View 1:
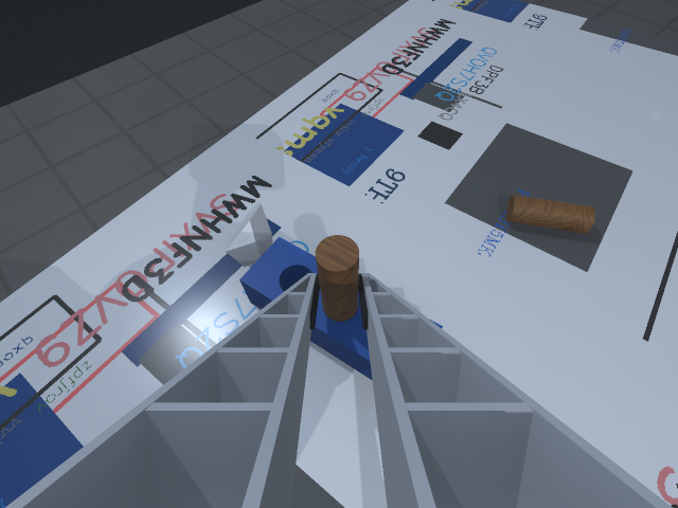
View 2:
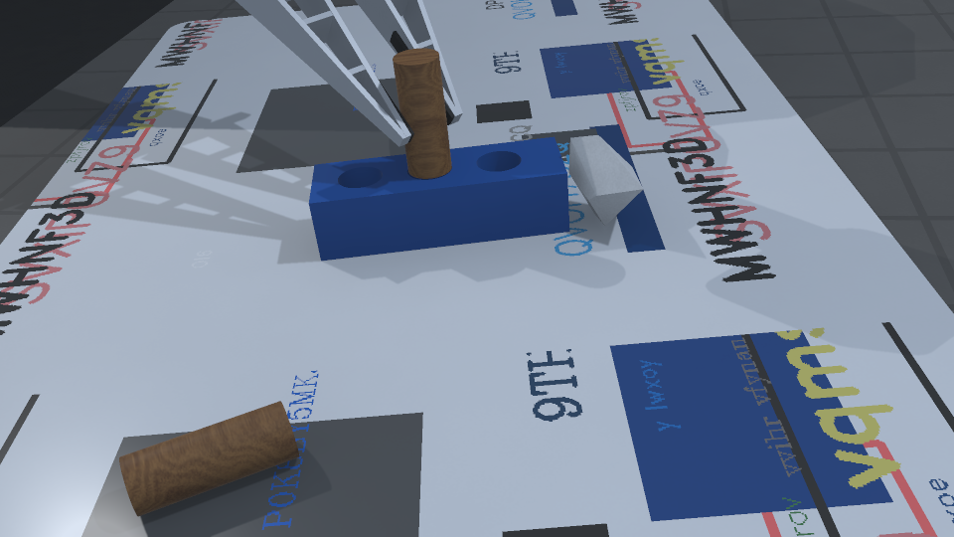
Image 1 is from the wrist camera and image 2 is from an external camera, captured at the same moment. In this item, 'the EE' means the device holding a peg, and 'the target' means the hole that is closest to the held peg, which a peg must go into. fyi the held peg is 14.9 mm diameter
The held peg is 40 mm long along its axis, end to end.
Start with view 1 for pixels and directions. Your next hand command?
It's lined up and straight, so push it straight in.
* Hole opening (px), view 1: [340, 305]
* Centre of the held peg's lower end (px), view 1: [340, 305]
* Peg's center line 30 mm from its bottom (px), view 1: [338, 267]
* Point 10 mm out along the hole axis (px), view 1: [340, 294]
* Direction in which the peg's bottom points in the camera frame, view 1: [0.03, 0.56, 0.83]
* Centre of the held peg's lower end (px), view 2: [430, 168]
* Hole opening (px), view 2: [429, 169]
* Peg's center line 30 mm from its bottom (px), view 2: [419, 85]
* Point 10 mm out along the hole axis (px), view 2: [426, 142]
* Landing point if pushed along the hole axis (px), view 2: [430, 168]
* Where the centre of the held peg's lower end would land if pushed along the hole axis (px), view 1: [340, 305]
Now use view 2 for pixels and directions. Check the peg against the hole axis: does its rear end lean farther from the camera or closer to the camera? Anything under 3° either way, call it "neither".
neither
